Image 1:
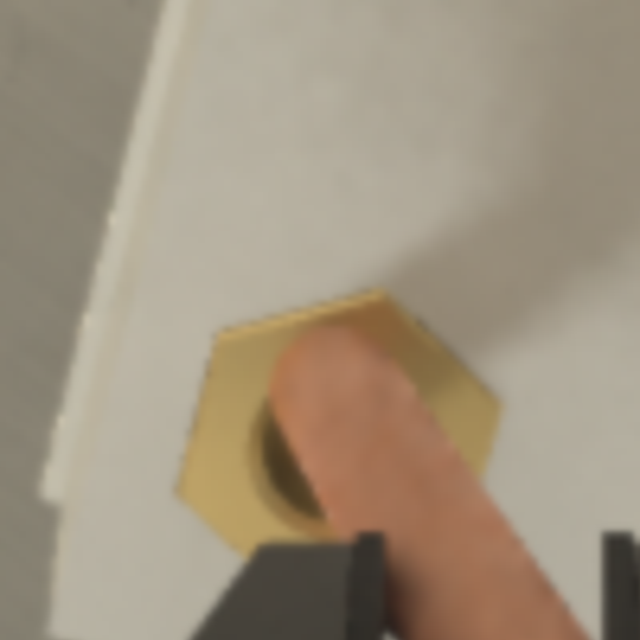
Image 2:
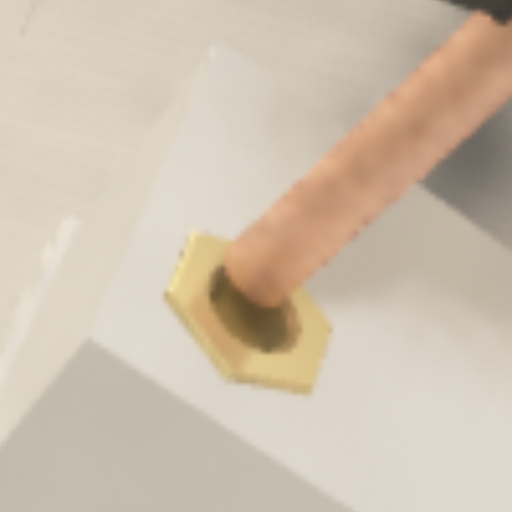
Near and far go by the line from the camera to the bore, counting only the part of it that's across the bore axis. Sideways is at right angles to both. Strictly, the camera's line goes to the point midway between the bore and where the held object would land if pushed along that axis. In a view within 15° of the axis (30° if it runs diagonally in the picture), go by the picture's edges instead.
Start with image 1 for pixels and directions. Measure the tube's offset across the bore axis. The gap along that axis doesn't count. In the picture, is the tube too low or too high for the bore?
It's too high in the picture.
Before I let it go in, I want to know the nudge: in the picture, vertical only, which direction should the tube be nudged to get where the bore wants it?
Down
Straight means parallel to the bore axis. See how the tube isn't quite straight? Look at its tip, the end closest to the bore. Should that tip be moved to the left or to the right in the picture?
Right
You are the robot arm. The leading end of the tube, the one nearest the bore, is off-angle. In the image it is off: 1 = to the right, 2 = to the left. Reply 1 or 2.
2
